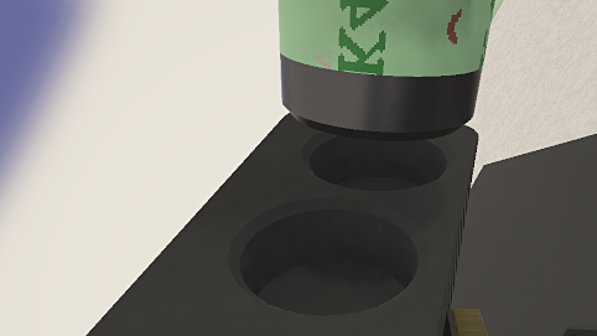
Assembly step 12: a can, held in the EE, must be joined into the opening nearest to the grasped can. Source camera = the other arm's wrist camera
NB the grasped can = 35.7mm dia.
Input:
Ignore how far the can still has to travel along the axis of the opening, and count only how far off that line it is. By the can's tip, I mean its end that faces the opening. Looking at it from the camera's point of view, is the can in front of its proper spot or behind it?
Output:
behind
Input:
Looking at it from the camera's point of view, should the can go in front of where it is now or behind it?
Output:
front
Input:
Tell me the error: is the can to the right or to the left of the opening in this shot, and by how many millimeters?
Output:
To the right, 9.7 millimeters
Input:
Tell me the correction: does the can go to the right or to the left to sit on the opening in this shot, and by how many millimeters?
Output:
To the left, 9.7 millimeters
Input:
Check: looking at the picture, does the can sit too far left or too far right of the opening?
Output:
Too far right
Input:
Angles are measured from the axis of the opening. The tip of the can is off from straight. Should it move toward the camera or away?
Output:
away
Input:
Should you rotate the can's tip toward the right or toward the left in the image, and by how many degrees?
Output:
Toward the right, 4°
